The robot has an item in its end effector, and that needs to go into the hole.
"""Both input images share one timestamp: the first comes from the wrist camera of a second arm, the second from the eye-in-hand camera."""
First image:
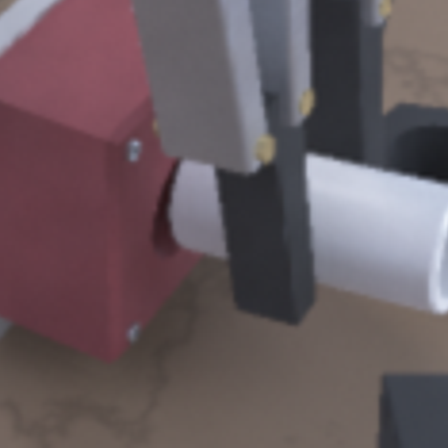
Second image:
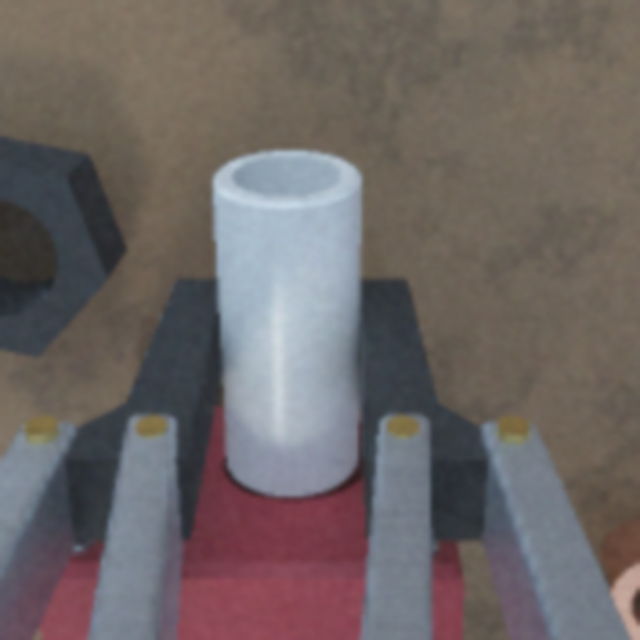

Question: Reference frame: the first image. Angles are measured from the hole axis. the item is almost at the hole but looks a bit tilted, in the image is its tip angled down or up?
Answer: its tip is angled down.
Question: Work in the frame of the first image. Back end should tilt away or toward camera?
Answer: away
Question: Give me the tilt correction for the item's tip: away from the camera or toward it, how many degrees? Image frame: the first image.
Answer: Toward the camera, 6°
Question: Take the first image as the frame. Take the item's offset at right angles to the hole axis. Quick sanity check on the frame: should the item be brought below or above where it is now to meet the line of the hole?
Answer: Below
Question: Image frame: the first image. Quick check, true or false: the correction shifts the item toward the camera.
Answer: False
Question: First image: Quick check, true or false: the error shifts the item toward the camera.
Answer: True
